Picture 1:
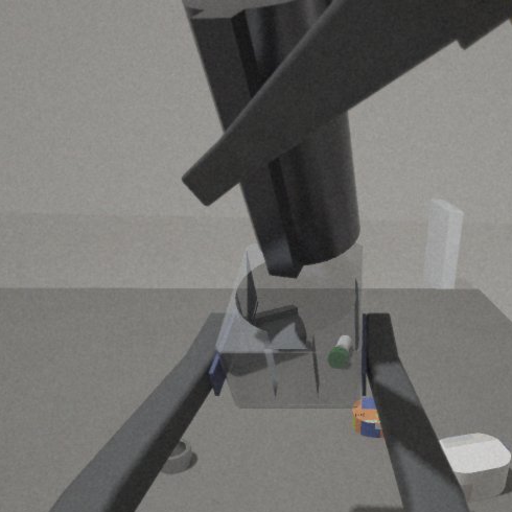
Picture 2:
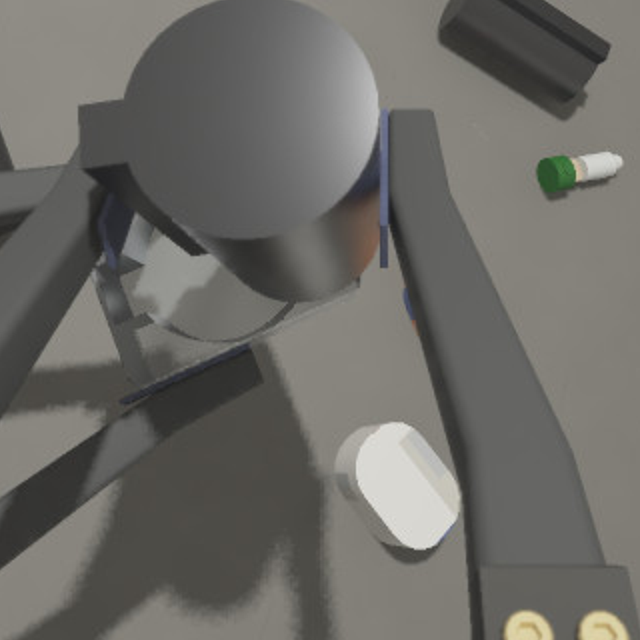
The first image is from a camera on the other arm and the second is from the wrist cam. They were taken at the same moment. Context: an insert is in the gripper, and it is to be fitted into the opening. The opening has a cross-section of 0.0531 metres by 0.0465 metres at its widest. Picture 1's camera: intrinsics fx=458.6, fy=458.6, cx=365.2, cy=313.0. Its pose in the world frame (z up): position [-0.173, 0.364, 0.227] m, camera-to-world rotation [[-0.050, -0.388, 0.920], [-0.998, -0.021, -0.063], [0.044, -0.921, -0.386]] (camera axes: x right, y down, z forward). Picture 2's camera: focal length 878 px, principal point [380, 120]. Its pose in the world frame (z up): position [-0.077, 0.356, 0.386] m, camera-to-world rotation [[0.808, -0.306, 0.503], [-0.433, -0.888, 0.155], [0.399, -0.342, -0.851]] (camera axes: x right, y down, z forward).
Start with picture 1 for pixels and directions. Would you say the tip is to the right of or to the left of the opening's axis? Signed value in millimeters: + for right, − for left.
7.0
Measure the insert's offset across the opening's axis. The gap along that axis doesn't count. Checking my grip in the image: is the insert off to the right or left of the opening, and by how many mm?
Right, 7.0 mm
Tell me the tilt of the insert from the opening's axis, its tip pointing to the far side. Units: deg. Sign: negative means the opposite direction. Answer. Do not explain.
1
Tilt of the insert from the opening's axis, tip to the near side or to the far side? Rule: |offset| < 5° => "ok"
ok
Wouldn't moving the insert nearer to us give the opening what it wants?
Yes
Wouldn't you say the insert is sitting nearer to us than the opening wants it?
No
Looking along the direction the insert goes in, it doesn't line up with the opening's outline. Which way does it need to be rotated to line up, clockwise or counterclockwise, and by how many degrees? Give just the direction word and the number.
counterclockwise 15
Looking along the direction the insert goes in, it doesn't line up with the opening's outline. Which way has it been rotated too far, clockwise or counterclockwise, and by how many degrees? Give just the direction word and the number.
clockwise 15
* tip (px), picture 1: [308, 232]
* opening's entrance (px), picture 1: [297, 290]
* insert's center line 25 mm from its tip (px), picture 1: [297, 175]
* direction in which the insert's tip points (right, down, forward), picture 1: [0.08, 0.69, 0.72]
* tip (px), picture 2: [299, 218]
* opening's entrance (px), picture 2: [215, 248]
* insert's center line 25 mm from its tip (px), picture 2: [288, 194]
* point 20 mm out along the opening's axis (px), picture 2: [204, 237]
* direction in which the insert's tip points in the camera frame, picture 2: [0.01, 0.32, 0.95]
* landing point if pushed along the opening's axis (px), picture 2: [301, 224]
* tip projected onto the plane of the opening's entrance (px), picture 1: [311, 255]
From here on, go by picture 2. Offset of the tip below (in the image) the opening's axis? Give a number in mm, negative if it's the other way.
-6.1
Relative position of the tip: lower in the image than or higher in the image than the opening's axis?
higher
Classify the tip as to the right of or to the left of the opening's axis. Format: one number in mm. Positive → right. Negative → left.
21.7
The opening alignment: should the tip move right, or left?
left
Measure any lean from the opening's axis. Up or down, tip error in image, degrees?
Down 3°
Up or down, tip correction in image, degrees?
Up 3°
